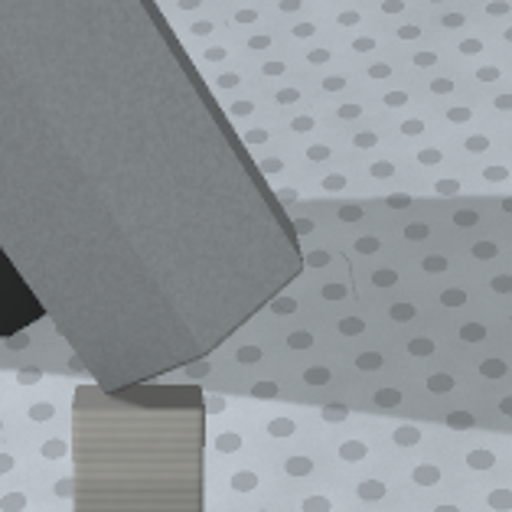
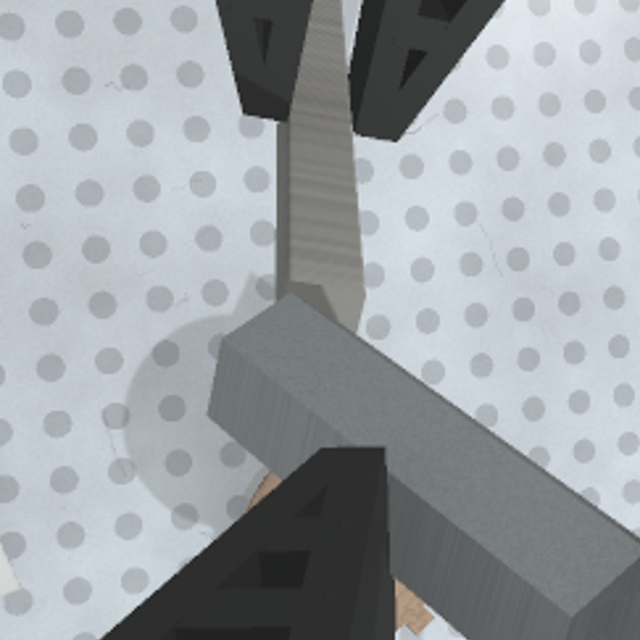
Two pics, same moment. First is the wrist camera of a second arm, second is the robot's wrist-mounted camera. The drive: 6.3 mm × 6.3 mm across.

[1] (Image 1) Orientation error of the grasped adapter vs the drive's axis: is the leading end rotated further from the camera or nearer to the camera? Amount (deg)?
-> 10 degrees further
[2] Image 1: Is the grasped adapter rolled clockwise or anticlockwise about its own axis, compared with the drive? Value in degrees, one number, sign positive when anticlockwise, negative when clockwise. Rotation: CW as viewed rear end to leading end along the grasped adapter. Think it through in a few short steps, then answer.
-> Across its leading end, its midline runs from (109, 375) to (302, 250)
Matched to the drive, that would run from (109, 378) to (302, 248)
So it's rolled about 3° clockwise
So: -3
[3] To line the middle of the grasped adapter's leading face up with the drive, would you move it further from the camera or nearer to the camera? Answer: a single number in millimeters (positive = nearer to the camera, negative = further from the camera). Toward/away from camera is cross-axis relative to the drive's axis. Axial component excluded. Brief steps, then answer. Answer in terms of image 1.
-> Image 1: leading end at (204, 314), drive at (138, 396)
Image 2: leading end at (272, 366), drive at (320, 318)
Let g be the gap along the axis, d the offset away from image 1's camera, and s the offset to the right in image 1
s ≈ 3.2 mm
In image 1 it looks 4.0 mm out along the axis: 0.98 g + 0.18 d = 4.0
In image 2 it looks 3.6 mm out along the axis: 0.56 g + 0.81 d - 0.2 s = 3.6
Solving: g = 3.6 mm, d = 2.8 mm
So: 2.8
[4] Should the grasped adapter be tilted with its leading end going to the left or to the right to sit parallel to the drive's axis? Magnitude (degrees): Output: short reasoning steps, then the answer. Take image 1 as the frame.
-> Leading end at (204, 314)
10 mm back along its center line: (89, 141)
If it were straight, that would be at (207, 99)
The difference has a component of 117.2 px to the left
At about 21.1 px/mm, that's 117.2 / 21.1 = 5.6 mm
Its rear end leans asin(5.6 / 10) = 34° that way, so its leading end points to the right
So: 34 degrees left
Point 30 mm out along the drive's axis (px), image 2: (328, 582)
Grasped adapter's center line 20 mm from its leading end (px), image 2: (436, 494)
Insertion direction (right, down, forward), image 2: [-0.14, -0.55, 0.83]
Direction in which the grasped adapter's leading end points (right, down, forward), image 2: [-0.68, -0.42, 0.60]
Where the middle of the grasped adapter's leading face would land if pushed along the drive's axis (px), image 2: (273, 340)
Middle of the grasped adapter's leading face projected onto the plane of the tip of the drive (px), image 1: (203, 386)
